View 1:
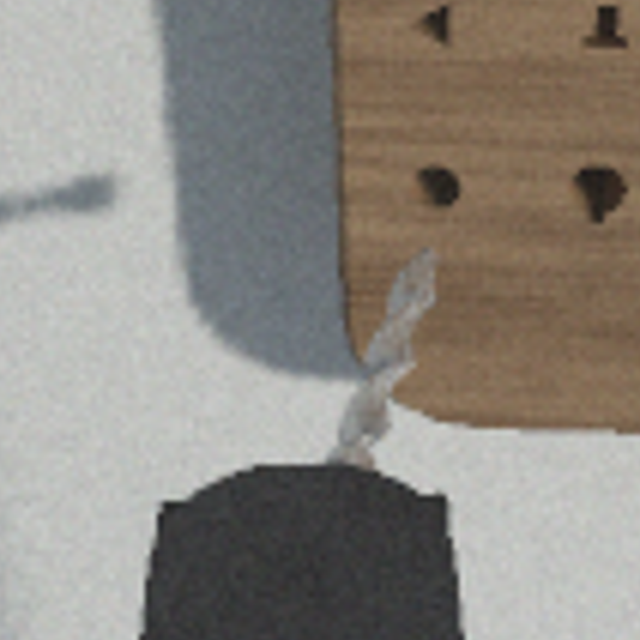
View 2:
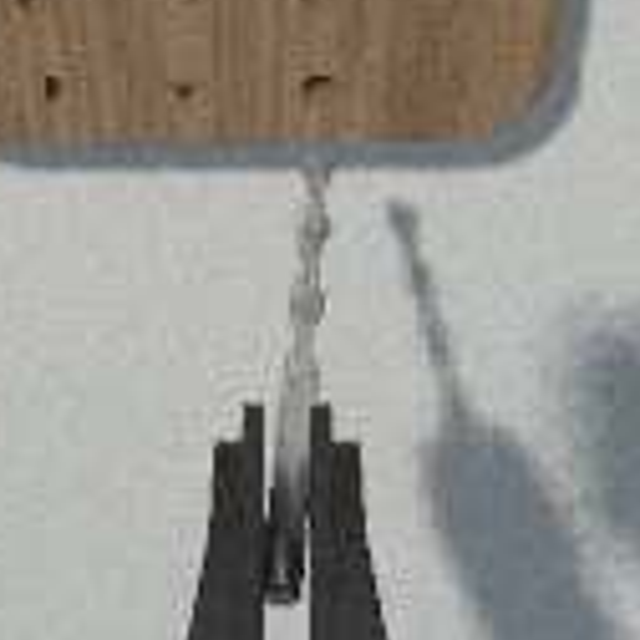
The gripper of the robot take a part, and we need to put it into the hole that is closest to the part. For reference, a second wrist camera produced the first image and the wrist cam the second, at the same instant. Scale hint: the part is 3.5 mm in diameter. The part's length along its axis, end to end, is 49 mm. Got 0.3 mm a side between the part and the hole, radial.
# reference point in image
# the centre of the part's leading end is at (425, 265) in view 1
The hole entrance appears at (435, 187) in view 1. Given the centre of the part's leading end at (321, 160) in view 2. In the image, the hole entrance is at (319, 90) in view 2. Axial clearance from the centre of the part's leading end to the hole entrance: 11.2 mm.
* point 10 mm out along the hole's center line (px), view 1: (427, 257)
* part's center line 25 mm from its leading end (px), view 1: (358, 445)
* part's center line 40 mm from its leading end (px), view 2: (289, 502)
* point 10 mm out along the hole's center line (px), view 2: (321, 151)
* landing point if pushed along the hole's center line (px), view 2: (319, 90)
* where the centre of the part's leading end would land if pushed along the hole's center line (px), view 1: (434, 187)
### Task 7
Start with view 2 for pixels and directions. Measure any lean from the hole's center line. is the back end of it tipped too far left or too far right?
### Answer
left
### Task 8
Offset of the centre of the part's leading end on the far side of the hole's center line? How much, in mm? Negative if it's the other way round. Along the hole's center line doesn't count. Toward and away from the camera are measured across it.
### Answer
+0.1
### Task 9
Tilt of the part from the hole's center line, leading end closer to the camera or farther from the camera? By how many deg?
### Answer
closer, 7°
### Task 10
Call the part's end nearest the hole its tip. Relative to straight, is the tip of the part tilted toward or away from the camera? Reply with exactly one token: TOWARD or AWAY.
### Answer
TOWARD
